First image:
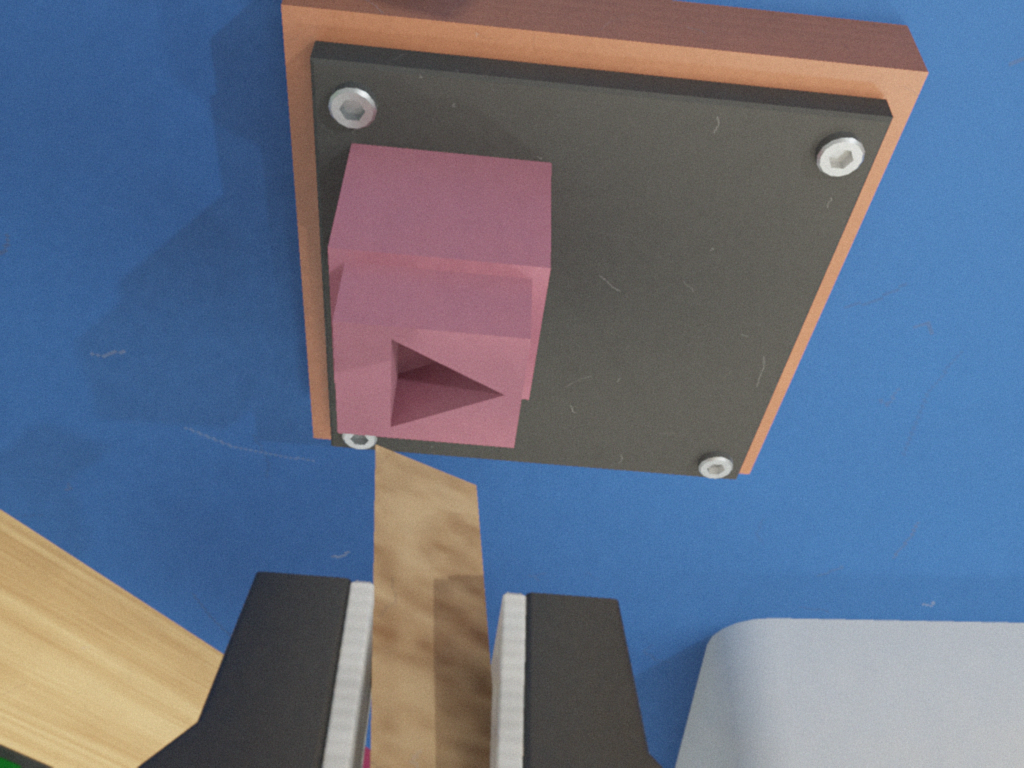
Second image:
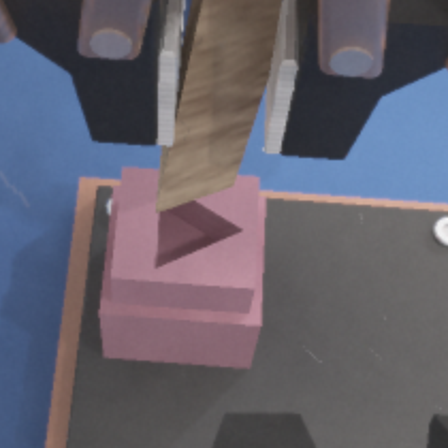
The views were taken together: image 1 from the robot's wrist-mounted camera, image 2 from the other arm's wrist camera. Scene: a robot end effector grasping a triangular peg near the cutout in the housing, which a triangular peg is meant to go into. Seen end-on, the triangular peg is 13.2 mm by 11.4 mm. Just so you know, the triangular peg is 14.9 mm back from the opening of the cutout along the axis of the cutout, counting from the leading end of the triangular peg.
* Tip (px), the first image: [409, 485]
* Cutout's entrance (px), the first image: [429, 388]
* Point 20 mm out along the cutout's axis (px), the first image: [413, 524]
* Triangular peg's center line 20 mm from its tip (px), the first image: [411, 637]
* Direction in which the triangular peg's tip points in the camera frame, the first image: [-0.09, -0.68, 0.73]
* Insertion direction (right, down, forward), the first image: [0.03, -0.74, 0.67]
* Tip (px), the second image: [183, 180]
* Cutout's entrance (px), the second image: [186, 226]
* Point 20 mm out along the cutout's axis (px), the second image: [191, 164]
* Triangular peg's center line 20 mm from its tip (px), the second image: [204, 95]
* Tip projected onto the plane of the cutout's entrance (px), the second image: [180, 224]
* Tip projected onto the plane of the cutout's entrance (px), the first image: [420, 387]
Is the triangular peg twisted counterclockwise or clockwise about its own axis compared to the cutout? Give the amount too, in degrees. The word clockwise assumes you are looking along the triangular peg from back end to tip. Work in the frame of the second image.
0°
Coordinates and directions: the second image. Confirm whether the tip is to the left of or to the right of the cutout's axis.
Left
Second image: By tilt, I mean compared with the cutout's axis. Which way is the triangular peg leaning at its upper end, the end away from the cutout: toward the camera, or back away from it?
Back away from it
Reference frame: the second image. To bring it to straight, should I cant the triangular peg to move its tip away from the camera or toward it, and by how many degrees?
Tip away from the camera, 6°
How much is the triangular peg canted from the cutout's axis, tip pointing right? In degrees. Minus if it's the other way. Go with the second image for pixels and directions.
-6
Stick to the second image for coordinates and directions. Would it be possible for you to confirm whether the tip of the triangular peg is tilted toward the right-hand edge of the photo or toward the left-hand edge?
It is tilted toward the left-hand edge.
